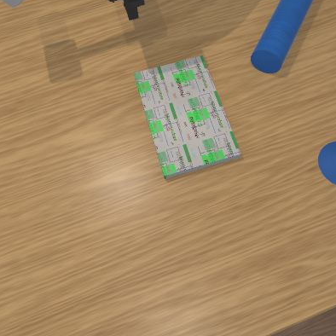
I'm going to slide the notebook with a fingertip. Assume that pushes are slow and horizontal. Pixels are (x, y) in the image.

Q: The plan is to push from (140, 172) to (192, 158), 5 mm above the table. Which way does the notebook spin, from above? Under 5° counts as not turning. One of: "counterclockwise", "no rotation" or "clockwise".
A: counterclockwise

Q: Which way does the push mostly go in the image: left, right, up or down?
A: right
